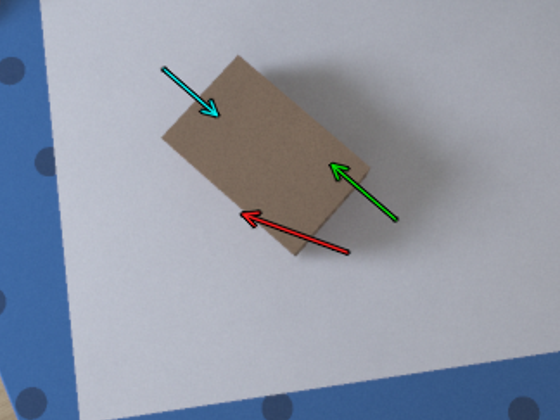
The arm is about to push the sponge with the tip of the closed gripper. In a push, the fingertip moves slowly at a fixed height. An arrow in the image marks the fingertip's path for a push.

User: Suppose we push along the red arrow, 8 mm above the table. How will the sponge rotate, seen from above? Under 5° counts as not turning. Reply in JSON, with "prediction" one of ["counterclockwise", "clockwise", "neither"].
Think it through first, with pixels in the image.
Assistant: The push goes from [347, 252] to [243, 214].
In the image, it goes mostly left.
The center of mass is at [267, 157].
The push's line passes below the center of mass.
Pushing left, below the center of mass, turns it clockwise.
Answer: {"prediction": "clockwise"}
